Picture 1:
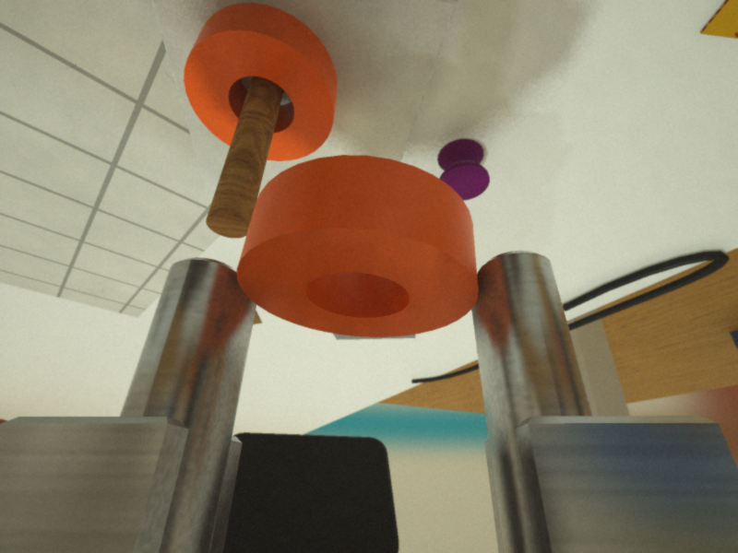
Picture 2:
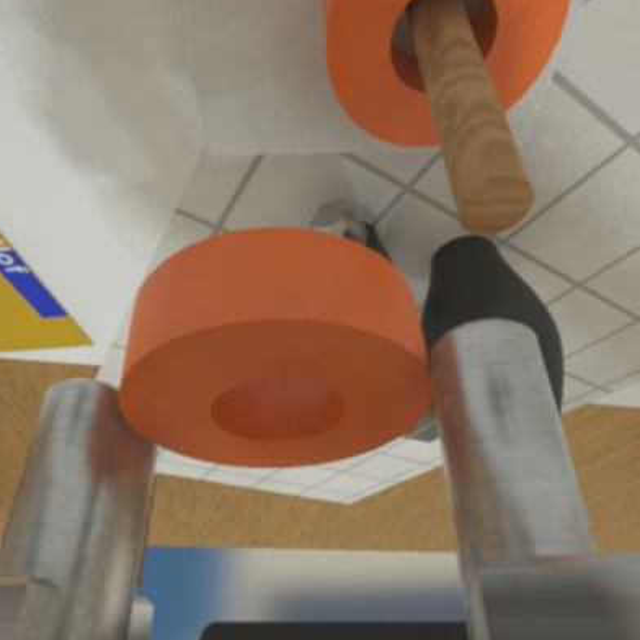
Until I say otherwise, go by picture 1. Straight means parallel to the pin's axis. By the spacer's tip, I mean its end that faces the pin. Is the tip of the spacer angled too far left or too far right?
Too far right
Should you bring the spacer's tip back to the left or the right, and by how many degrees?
The left, 2°
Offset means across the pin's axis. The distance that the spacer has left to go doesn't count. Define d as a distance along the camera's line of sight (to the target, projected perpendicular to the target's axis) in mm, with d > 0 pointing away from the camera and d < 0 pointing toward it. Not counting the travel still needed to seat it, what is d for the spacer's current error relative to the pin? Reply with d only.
-19.9
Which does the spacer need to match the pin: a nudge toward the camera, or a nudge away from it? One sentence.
It needs a nudge away from the camera.
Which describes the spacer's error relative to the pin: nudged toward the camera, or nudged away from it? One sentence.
It's nudged toward the camera.
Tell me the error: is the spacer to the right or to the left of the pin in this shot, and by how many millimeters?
To the right, 29.8 millimeters
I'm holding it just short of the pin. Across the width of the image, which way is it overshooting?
To the right.
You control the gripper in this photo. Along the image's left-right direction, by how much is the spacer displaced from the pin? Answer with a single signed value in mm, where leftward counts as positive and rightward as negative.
-29.8 mm
